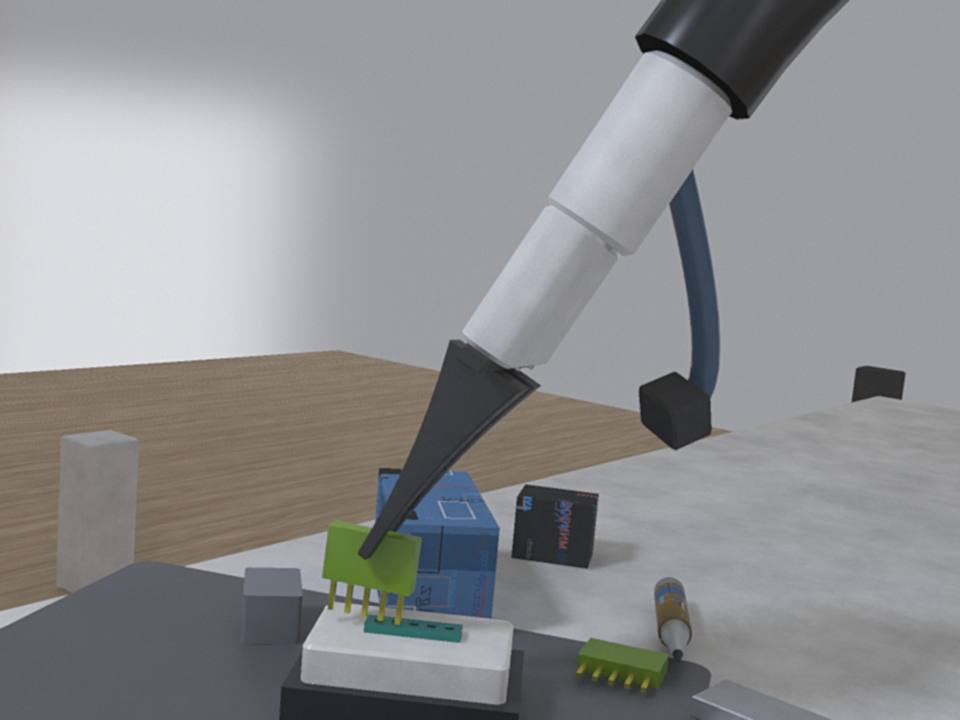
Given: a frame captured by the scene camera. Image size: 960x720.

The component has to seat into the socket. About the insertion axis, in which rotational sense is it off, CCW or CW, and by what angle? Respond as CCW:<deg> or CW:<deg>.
CW:9

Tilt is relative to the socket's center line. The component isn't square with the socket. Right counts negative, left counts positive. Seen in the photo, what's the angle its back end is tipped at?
-3°

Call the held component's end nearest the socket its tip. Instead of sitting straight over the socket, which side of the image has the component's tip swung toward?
Left

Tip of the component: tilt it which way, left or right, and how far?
3° to the right

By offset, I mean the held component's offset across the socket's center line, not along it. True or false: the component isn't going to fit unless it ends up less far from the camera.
True

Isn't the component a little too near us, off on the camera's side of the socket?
No

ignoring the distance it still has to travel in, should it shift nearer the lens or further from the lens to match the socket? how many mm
nearer the lens, 2.9 mm

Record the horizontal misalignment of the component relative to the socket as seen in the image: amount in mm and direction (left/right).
22.7 mm left

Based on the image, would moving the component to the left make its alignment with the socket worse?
Yes

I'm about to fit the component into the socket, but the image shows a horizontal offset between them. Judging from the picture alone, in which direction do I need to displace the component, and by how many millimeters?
Right, 22.7 mm.
